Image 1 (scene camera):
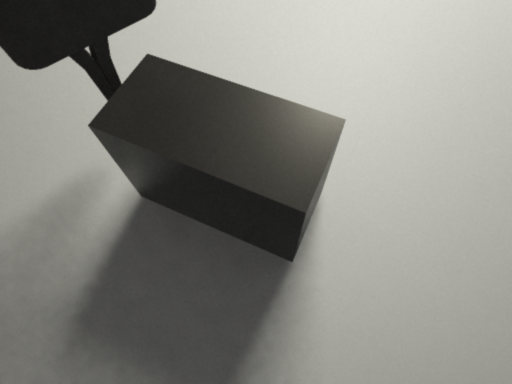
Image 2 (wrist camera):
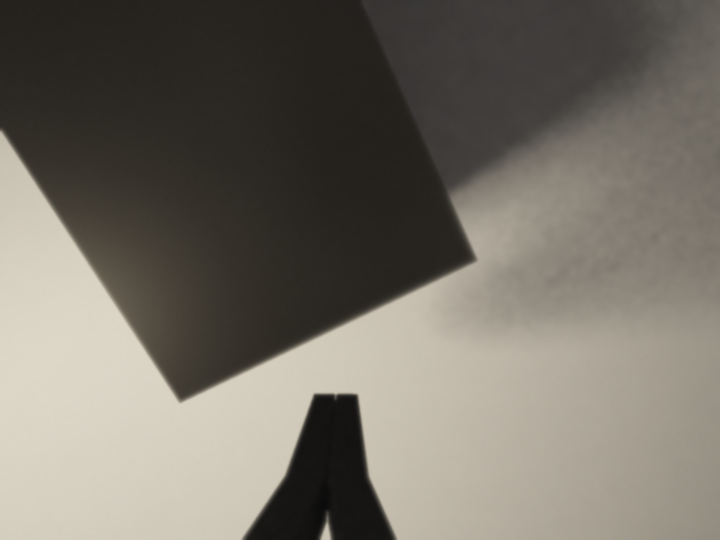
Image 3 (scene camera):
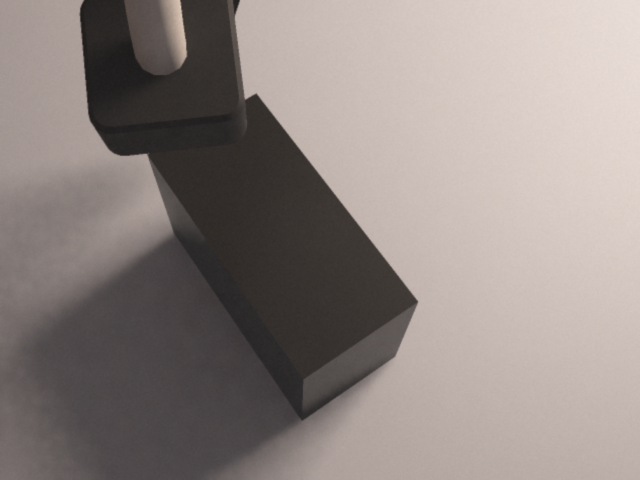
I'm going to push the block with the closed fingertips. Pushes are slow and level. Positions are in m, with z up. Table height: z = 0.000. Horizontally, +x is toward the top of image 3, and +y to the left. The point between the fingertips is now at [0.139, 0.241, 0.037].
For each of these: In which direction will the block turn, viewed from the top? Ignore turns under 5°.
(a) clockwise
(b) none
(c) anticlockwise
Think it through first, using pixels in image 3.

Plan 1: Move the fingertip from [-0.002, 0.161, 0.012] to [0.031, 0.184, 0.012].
Center of mass: [279, 262]
Path: [397, 442] to [339, 361]
Looking along the push, its line passes 0.001 m right of the center of mass.
That leaves almost no lever to turn it.
Answer: b
